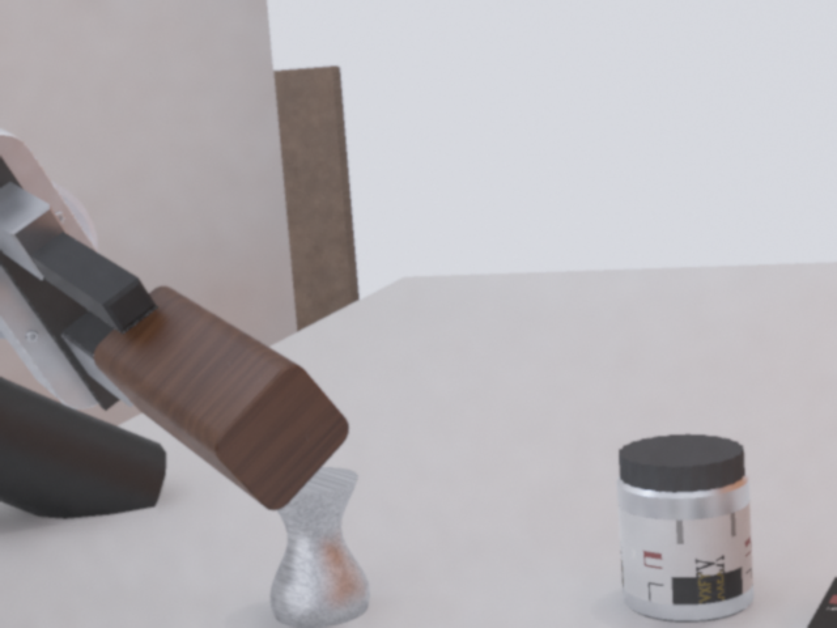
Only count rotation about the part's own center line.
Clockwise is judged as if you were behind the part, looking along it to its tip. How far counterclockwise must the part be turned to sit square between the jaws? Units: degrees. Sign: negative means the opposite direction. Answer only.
+8.8

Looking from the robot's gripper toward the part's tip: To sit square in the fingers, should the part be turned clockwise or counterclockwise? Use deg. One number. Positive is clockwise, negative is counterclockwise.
-8.8

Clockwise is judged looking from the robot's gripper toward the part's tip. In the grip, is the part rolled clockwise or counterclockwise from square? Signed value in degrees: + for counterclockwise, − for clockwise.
-8.8
